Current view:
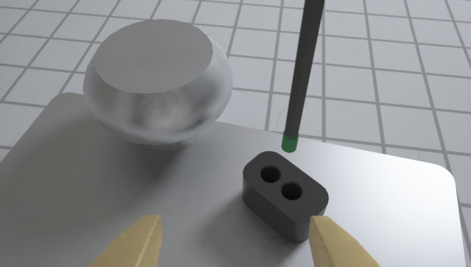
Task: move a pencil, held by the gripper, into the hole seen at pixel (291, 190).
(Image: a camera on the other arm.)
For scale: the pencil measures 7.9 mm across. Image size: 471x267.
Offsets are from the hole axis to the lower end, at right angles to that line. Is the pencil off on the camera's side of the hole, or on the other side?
the camera's side

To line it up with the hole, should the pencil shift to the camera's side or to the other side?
the other side

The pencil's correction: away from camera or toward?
Away from the camera.

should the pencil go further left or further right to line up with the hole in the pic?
further right

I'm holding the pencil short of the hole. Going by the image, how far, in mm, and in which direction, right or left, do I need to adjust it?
6.2 mm, right
